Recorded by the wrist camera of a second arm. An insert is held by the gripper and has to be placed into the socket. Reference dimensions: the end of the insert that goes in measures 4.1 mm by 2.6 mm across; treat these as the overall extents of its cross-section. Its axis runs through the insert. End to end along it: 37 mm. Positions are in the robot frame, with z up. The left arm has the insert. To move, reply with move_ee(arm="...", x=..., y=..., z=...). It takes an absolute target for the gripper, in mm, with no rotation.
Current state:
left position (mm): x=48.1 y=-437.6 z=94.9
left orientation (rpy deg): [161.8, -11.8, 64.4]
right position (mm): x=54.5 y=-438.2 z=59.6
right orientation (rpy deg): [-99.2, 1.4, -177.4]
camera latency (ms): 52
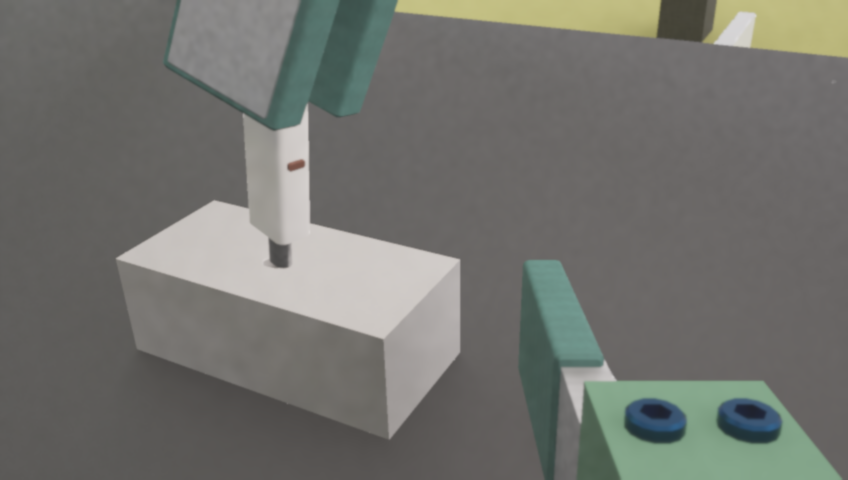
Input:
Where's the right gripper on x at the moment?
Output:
54.5 mm
